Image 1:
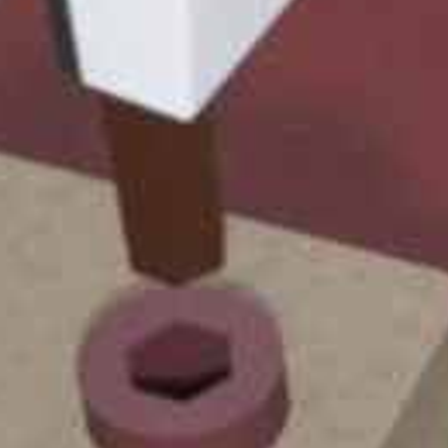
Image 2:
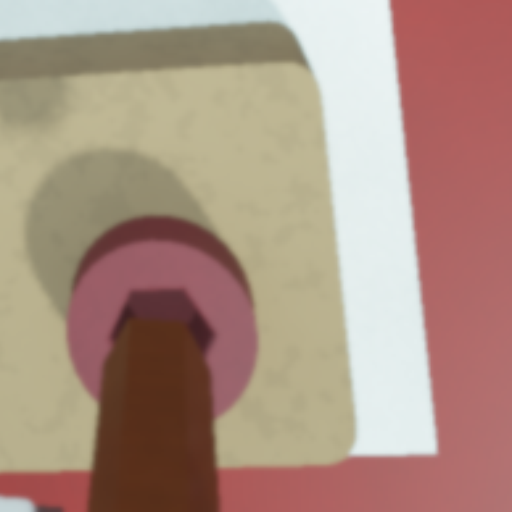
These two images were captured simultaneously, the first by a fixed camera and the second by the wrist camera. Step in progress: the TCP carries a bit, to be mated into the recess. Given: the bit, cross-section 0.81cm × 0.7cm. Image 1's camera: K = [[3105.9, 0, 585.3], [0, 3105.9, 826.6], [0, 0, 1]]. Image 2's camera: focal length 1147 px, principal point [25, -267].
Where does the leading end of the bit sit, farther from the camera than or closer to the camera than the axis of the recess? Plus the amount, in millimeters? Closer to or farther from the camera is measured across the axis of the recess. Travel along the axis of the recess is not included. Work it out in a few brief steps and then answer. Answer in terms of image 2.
Image 2: tip at [156, 362], recess at [161, 336]
Image 1: tip at [179, 255], recess at [179, 359]
Let g be the gap along the axis, d the offset away from image 2's camera, and s the offset to the right in image 2
s ≈ -0.3 mm
In image 2 it looks 1.8 mm out along the axis: 0.45 g + 0.89 d = 1.8
In image 1 it looks 7.6 mm out along the axis: 0.7 g - 0.55 d - 0.45 s = 7.6
Solving: g = 8.8 mm, d = -2.4 mm
Answer: closer, 2.4 mm

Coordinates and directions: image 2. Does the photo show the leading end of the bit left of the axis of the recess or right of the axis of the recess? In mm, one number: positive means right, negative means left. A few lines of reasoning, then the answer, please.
Tip at [156, 362], recess at [161, 336]
Gap along the axis ≈ 8.7 mm
Pushed straight in, it lands at [158, 307]
Its miss has a component of 3.6 px left
Scale that way ≈ 12.22 px/mm
Offset = 3.6 / 12.22 = 0.3 mm
Answer: -0.3

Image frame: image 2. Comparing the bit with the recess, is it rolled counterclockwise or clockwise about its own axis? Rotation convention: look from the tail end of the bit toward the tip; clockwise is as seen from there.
clockwise
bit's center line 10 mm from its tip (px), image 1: [162, 152]
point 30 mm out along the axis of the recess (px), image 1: [126, 50]
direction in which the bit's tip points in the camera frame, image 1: [0.01, 0.58, 0.81]
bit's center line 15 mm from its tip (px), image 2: [154, 490]
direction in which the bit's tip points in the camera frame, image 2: [0.13, 0.02, 0.99]
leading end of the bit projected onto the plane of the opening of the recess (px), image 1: [193, 337]
